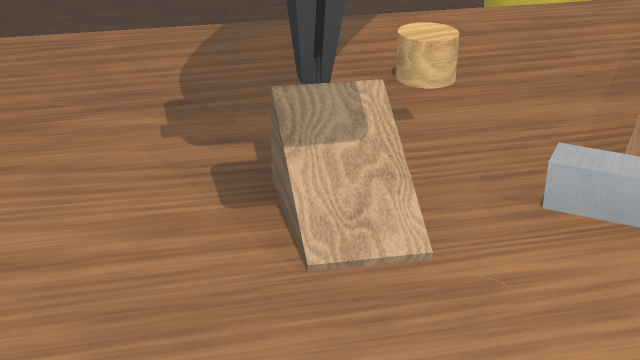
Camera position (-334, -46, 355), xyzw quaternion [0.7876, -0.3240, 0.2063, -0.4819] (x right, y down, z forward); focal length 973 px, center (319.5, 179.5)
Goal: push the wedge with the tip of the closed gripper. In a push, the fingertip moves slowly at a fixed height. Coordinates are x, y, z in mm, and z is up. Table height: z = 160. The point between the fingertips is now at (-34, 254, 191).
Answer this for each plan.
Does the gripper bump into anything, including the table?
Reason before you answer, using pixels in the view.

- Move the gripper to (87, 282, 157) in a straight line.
Path of the gripper's tip: (313, 81) to (427, 74)
Height above the table: 31 mm to -3 mm
After 85 mm, a finger hits the cylinder at (405, 37).
Answer: Yes.
